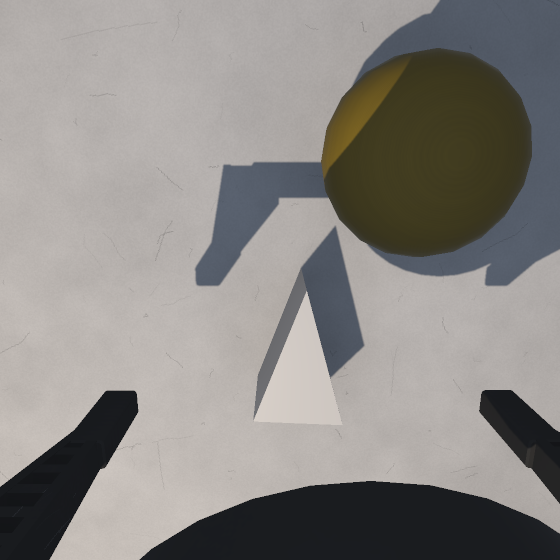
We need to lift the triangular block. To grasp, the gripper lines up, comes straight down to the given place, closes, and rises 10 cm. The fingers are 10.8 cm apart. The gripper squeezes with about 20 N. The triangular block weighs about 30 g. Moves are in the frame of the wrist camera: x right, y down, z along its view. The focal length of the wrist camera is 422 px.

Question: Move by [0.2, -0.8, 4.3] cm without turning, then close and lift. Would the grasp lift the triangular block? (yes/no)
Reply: yes
